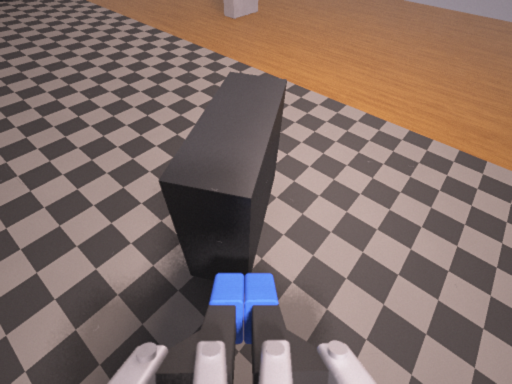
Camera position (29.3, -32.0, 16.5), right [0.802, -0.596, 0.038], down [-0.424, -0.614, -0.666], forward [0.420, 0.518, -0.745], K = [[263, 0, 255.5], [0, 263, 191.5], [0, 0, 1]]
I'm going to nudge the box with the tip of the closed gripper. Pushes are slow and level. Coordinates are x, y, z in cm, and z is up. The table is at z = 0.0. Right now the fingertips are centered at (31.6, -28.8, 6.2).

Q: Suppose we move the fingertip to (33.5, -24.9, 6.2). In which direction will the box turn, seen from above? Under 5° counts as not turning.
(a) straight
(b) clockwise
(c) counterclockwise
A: a

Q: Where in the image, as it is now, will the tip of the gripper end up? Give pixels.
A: (230, 206)
